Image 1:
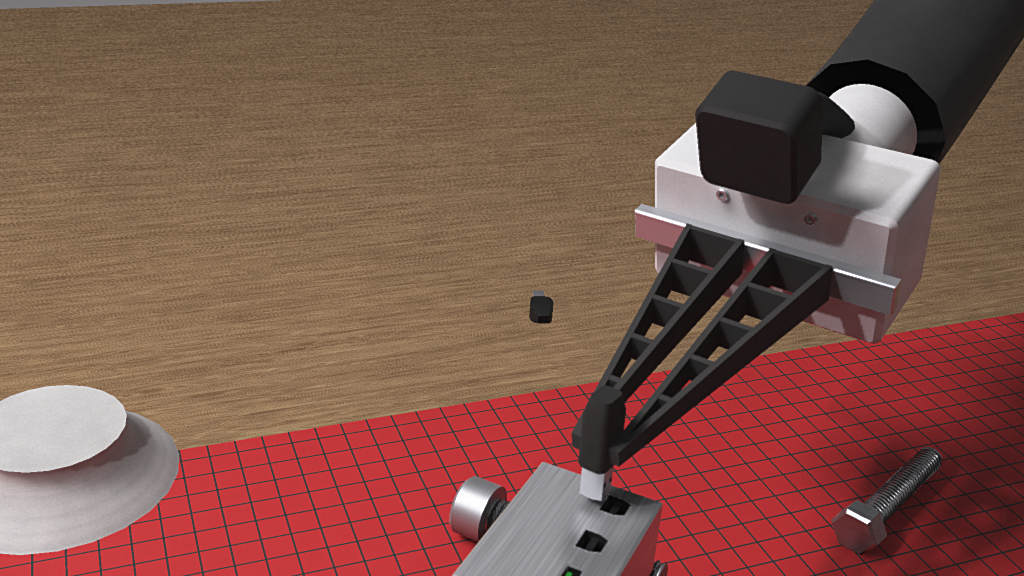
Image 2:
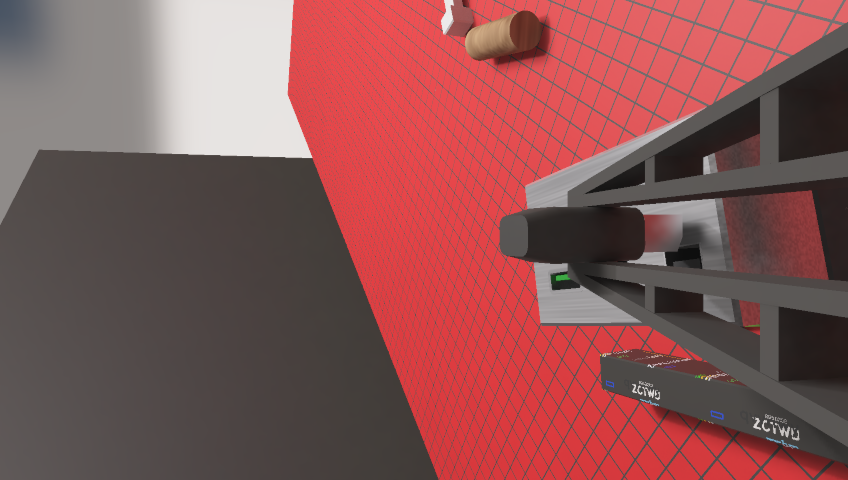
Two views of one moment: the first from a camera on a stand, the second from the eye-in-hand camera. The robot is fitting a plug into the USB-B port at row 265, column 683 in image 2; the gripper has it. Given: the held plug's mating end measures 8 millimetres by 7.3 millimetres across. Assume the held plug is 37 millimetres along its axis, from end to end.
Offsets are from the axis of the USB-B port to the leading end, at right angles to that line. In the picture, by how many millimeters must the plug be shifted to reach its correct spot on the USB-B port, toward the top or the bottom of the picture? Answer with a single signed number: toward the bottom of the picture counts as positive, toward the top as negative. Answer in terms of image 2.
+6.8 mm
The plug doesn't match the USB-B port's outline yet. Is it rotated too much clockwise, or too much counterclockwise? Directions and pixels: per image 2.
It's rotated too much clockwise.
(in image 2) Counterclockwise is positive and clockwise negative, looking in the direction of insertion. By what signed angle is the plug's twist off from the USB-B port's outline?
-9°
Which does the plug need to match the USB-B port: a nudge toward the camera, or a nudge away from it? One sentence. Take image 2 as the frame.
It needs a nudge toward the camera.
